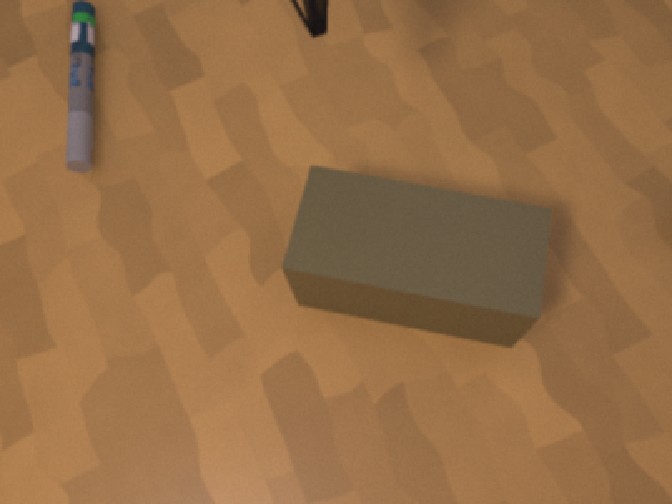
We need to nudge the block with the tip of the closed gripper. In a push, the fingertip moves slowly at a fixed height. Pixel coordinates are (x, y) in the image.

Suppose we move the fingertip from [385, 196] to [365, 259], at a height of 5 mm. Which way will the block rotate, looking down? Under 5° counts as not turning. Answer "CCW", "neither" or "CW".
CCW
